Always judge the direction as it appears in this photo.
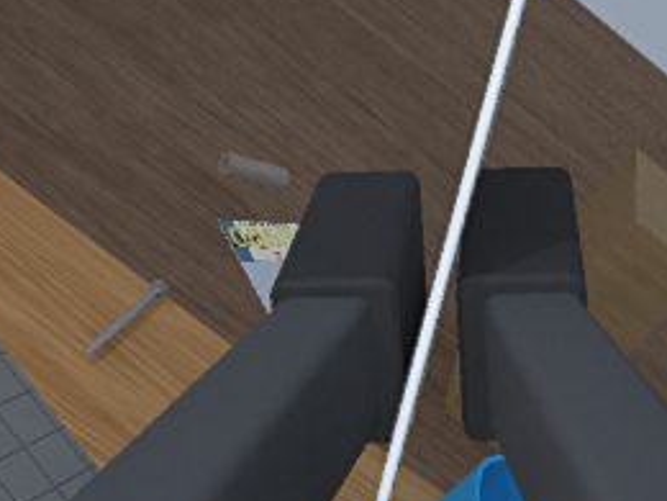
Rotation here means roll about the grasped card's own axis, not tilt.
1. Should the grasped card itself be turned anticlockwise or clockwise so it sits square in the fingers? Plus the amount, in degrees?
anticlockwise, 17 degrees

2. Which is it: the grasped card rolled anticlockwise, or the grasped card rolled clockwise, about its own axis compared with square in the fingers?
clockwise
